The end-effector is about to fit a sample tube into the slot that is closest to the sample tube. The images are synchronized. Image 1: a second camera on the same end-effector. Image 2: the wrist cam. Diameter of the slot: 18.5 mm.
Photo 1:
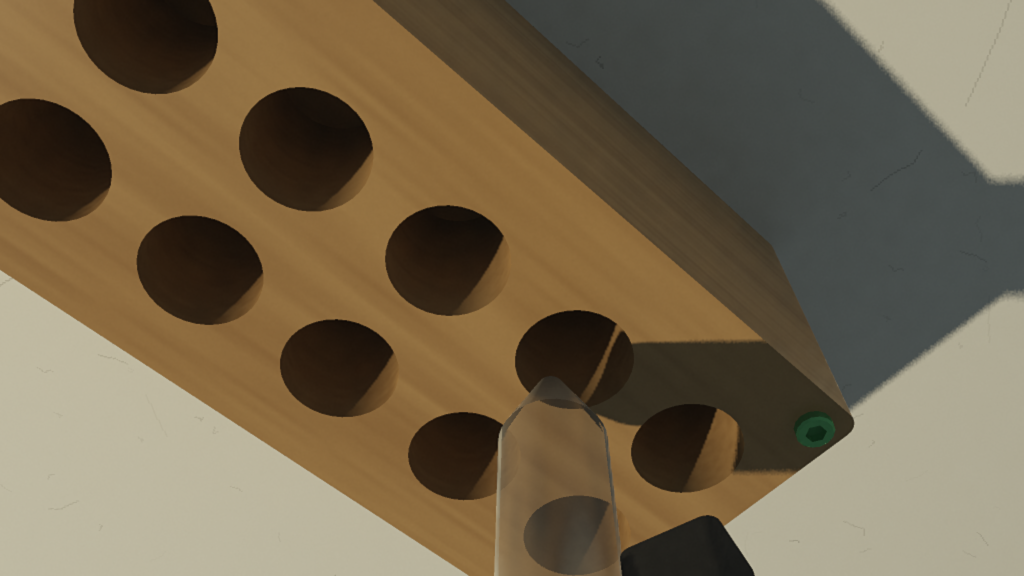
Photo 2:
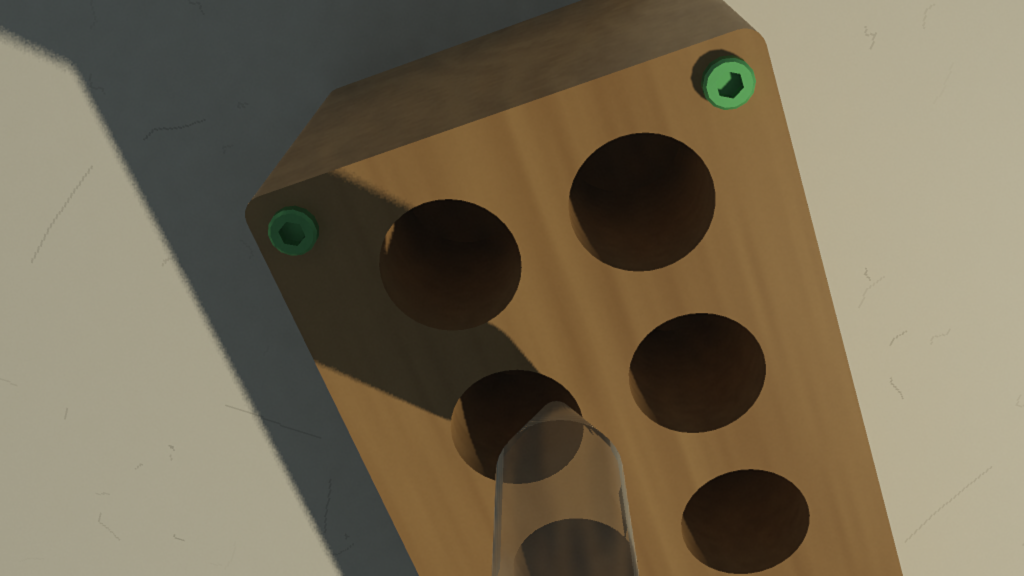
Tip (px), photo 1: (550, 386)
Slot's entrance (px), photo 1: (574, 360)
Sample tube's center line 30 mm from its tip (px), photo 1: (556, 517)
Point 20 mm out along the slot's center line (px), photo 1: (582, 442)
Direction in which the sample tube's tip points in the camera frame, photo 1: [0.01, -0.49, 0.87]
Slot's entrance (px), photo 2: (517, 428)
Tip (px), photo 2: (556, 413)
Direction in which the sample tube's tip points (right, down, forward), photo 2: [0.01, -0.42, 0.91]
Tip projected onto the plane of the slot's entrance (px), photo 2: (556, 413)
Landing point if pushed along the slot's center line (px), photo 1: (550, 385)
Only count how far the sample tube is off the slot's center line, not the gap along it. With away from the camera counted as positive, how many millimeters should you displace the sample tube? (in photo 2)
2.4 mm
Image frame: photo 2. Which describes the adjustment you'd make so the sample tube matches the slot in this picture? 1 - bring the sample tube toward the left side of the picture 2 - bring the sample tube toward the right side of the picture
1
